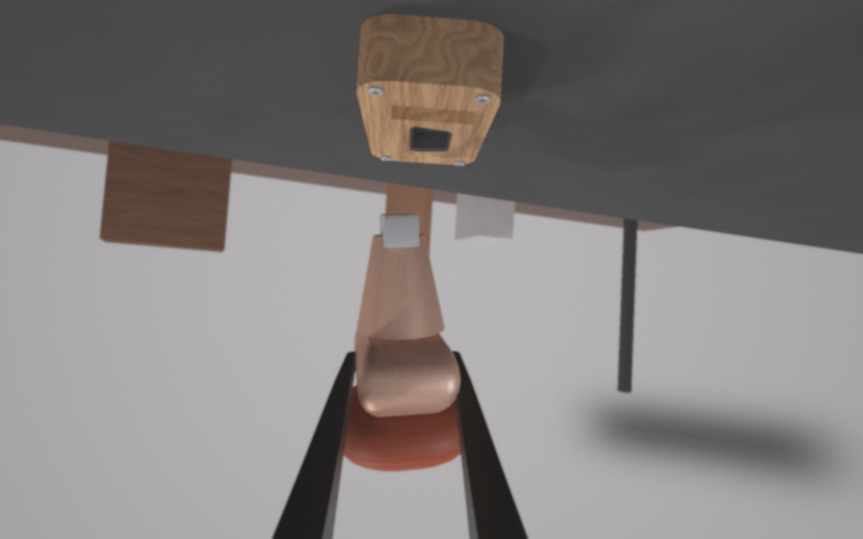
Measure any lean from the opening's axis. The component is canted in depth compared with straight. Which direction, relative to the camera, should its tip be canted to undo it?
Away from the camera

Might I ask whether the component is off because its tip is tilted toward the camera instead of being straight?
Yes

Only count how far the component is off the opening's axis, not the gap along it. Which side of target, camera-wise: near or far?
Far.

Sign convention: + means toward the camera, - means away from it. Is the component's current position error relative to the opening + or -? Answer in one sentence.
The error is -.

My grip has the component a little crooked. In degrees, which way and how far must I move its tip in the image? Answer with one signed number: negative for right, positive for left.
-4.5°

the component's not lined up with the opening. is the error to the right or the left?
to the left
